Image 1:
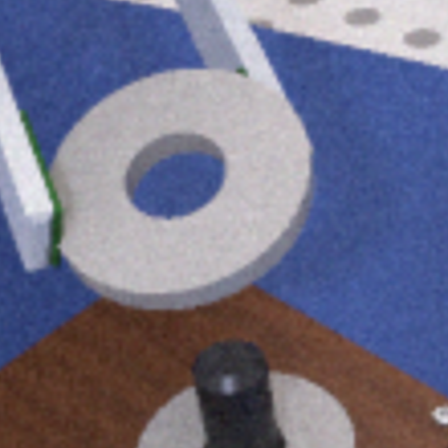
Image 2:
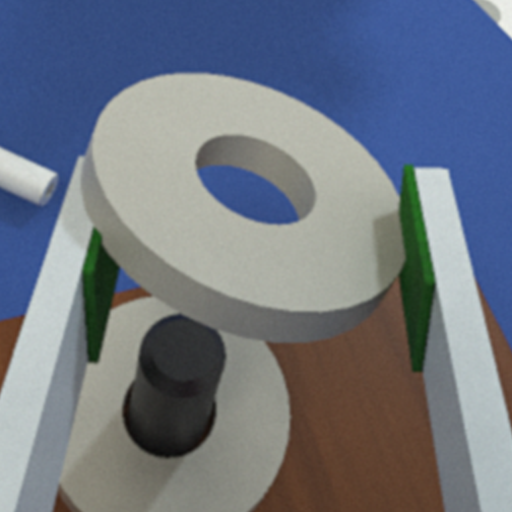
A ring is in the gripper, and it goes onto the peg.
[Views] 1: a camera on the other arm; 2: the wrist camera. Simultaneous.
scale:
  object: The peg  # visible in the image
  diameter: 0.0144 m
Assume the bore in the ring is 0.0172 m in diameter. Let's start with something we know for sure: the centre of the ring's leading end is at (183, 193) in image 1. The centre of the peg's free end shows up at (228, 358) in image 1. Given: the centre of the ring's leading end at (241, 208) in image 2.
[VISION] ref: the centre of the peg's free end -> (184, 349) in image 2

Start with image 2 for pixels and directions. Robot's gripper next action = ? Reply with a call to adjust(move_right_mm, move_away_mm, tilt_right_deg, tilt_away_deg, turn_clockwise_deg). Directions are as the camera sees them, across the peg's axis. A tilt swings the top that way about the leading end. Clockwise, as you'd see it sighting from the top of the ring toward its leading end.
adjust(-3.1, -2.1, -9, -18, 0)
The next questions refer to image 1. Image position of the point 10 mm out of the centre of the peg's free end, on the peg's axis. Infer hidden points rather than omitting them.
(221, 318)
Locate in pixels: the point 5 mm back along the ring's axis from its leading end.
(176, 177)
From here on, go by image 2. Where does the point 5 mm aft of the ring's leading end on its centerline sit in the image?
(254, 181)
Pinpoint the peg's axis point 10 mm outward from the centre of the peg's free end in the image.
(190, 321)
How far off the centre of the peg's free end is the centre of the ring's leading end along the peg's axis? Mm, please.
40.9 mm
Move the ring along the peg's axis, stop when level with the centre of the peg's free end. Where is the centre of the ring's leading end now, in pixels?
(205, 341)
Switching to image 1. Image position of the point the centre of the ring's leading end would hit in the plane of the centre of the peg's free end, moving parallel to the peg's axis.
(214, 370)
